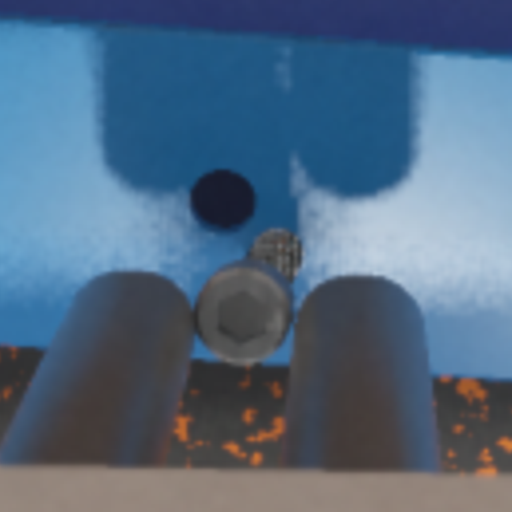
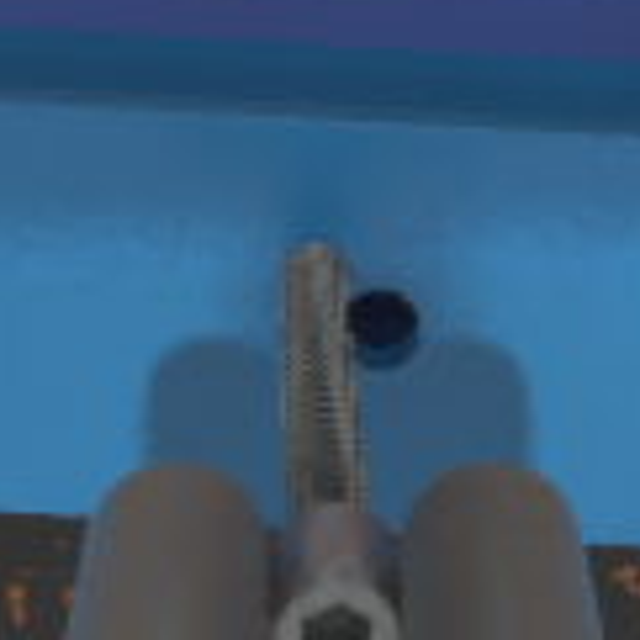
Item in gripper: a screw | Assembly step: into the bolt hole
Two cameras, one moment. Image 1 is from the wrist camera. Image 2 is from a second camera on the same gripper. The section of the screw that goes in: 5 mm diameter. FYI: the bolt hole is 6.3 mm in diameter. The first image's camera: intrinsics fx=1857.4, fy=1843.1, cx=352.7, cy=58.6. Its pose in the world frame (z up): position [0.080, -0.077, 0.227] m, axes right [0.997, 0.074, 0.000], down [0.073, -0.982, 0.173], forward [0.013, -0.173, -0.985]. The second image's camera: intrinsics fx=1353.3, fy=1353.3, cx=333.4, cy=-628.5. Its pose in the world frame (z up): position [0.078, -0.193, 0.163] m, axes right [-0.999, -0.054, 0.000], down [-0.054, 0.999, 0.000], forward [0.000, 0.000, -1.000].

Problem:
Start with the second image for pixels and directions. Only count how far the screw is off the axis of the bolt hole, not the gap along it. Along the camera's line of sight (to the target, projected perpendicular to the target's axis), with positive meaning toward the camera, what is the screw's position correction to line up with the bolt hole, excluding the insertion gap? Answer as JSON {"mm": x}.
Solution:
{"mm": -4.8}
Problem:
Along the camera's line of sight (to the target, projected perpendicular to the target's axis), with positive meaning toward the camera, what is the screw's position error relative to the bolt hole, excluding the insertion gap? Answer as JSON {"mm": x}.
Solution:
{"mm": 4.8}
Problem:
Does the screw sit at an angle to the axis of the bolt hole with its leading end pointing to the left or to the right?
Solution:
Left
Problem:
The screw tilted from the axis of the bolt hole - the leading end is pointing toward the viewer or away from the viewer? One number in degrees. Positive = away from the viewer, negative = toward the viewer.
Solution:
-5
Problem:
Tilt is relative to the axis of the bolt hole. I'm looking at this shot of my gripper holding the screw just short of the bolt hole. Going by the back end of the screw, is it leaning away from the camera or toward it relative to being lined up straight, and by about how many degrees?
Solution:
Away from the camera, 5°
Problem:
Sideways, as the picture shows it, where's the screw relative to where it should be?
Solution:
Too far left
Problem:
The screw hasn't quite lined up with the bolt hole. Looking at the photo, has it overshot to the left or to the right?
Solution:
It has overshot to the left.
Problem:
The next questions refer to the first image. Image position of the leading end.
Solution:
[278, 253]
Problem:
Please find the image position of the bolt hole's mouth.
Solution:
[222, 202]
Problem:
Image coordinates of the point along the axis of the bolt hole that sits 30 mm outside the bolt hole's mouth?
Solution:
[195, 299]
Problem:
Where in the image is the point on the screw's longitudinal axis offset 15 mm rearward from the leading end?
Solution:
[259, 286]
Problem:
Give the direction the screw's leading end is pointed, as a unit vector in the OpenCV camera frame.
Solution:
[0.07, -0.08, 0.99]
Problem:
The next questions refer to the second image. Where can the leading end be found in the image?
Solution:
[311, 271]
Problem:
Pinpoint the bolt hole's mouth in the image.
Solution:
[380, 330]
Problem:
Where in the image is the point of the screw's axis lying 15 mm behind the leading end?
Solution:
[323, 445]
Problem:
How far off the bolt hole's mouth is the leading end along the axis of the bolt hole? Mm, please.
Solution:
0.4 mm
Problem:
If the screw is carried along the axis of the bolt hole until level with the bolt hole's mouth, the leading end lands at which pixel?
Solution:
[311, 267]
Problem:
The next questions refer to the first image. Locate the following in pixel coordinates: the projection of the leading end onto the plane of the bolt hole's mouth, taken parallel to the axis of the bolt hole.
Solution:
[278, 252]
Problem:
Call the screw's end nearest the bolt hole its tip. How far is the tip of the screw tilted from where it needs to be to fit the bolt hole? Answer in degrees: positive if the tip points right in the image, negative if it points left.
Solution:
+5°
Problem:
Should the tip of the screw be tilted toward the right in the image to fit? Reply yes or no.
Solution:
no
